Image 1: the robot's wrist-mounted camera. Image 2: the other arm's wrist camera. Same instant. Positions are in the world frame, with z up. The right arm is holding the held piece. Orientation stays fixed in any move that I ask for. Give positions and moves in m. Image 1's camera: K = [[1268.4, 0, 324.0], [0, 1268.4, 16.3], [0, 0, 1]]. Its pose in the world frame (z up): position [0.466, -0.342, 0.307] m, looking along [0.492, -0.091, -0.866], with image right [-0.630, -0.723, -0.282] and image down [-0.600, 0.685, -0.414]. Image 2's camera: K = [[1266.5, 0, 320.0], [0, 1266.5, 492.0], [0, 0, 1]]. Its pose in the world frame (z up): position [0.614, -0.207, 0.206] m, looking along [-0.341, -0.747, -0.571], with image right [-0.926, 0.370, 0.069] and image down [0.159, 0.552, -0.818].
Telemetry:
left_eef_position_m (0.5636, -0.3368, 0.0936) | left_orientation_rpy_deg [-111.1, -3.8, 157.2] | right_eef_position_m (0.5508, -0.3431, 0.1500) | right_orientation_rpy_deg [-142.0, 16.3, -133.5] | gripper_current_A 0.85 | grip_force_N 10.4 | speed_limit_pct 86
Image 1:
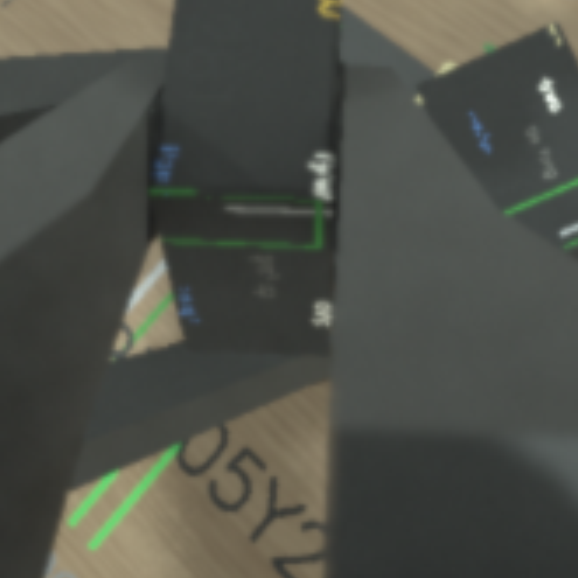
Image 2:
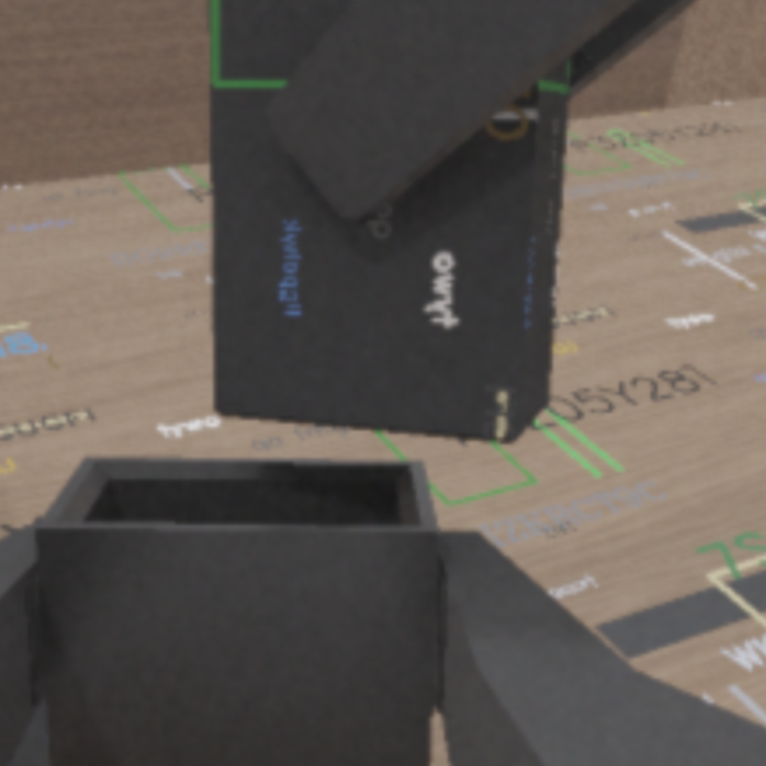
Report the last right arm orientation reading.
[-142.0, 16.3, -133.5]
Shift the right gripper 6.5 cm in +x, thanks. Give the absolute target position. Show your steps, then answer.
Now at (0.5508, -0.3431, 0.1500)
Move by (0.0650, 0.0000, 0.0000)
x: 0.5508 + 0.0650 = 0.6158
y: -0.3431 + 0.0000 = -0.3431
z: 0.1500 + 0.0000 = 0.1500
So: (0.6158, -0.3431, 0.1500)
